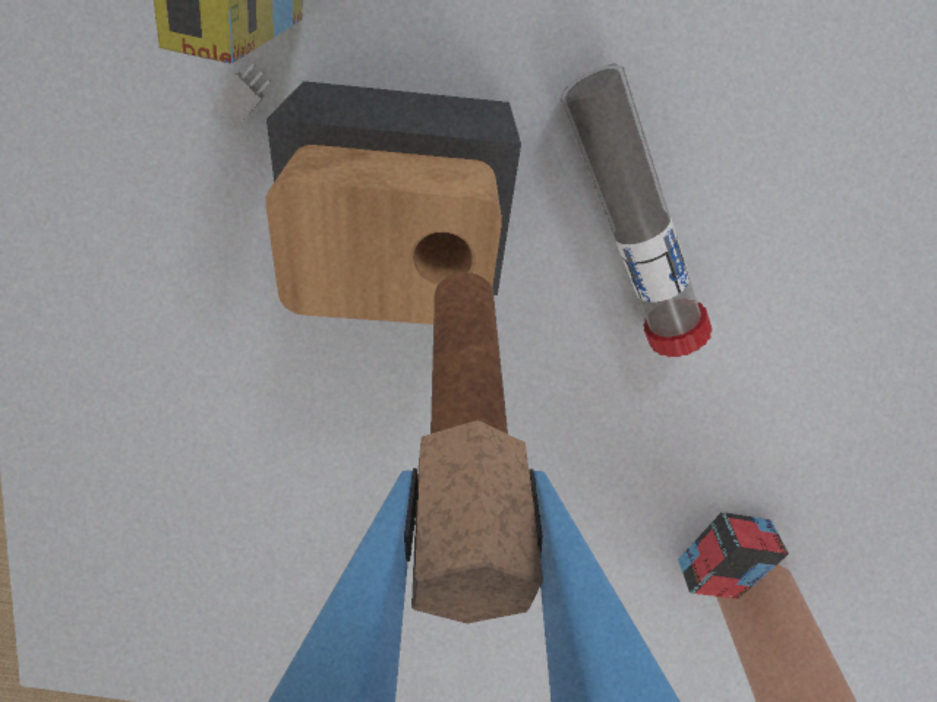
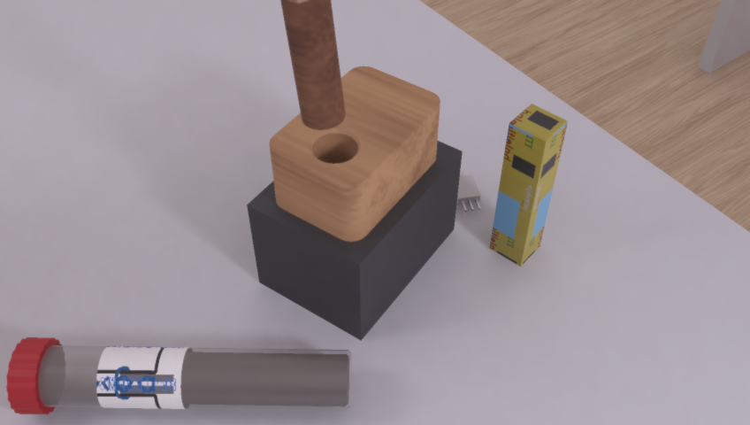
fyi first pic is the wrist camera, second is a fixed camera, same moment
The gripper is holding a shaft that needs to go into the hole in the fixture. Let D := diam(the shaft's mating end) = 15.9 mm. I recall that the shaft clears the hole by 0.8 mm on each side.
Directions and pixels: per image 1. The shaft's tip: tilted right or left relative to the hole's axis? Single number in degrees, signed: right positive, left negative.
-0.9

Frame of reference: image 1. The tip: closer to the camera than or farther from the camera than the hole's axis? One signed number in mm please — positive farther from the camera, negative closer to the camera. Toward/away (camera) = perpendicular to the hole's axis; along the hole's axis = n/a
0.2

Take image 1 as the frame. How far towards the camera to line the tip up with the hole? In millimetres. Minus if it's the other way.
0.2

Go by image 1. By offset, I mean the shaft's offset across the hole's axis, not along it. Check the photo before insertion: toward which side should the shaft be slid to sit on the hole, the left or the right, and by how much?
The left, 6.1 mm

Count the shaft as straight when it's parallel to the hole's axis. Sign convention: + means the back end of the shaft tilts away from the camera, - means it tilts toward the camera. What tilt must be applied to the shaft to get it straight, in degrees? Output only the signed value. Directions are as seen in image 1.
-4.7

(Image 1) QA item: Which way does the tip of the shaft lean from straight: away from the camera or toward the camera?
The tip leans 4.7° toward the camera.

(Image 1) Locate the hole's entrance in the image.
(442, 260)

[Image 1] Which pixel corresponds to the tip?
(464, 296)

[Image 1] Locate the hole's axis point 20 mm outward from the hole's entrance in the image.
(441, 298)

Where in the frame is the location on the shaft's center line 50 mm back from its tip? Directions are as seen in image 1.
(469, 449)

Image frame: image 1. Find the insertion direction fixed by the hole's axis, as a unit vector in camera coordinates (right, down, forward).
[-0.02, -0.62, 0.78]

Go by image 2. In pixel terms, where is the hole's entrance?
(335, 146)

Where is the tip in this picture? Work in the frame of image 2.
(323, 116)

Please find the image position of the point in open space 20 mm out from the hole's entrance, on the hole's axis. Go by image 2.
(333, 104)

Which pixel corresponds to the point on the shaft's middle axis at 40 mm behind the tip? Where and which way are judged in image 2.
(308, 17)

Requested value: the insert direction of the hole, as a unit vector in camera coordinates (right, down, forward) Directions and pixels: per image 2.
[0.00, 0.69, 0.72]

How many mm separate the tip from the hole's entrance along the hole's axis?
18.9 mm

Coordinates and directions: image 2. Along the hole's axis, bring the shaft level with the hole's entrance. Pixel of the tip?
(325, 155)

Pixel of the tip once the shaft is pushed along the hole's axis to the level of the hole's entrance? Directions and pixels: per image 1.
(463, 262)
